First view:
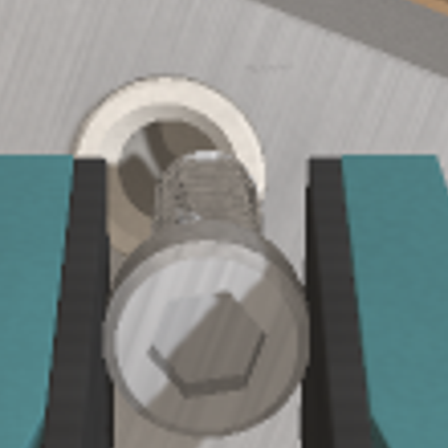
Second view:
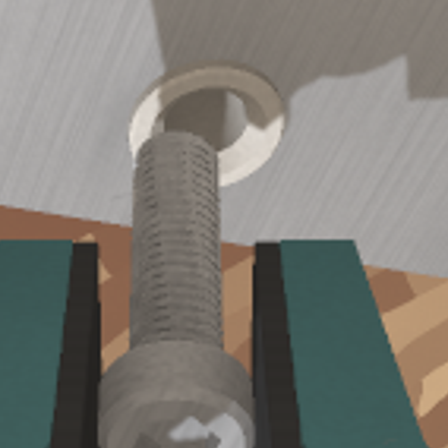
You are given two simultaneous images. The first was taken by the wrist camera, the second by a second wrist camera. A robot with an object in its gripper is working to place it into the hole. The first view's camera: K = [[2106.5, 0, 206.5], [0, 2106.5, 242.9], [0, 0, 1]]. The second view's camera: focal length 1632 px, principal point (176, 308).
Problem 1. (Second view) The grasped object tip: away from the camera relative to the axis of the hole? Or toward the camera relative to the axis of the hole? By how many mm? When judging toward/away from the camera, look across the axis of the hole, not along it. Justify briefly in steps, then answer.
The second view: leading end at (176, 161), hole at (208, 133)
The first view: leading end at (206, 199), hole at (166, 175)
Let g be the gap along the axis, d the offset away from the second view's camera, and s the offset to the right in the second view
s ≈ -3.6 mm
In the second view it looks 1.7 mm out along the axis: 0.66 g + 0.75 d + 0.01 s = 1.7
In the first view it looks -0.5 mm out along the axis: 0.28 g - 0.64 d + 0.72 s = -0.5
Solving: g = 4.2 mm, d = -1.4 mm
Answer: Toward, 1.4 mm
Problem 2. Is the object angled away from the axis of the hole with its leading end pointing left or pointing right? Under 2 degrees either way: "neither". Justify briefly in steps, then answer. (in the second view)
Leading end at (176, 161)
30 mm back along its center line: (176, 406)
If it were straight, that would be at (234, 406)
The difference has a component of 56.3 px left
At about 12.48 px/mm, that's 56.3 / 12.48 = 4.5 mm
Its tail end leans asin(4.5 / 30) = 9° that way, so its leading end points right
Answer: Right
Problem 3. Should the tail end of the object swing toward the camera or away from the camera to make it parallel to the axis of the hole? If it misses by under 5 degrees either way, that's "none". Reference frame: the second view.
none
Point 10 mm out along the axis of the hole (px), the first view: (142, 206)
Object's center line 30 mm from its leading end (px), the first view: (206, 323)
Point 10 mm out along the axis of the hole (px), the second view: (227, 204)
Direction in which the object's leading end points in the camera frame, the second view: [0.00, -0.72, 0.70]
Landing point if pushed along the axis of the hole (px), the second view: (169, 131)
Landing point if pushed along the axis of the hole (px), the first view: (215, 186)
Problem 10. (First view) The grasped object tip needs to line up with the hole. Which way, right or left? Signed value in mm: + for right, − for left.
-3.8
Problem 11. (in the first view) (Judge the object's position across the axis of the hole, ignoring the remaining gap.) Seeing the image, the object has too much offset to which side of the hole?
The right
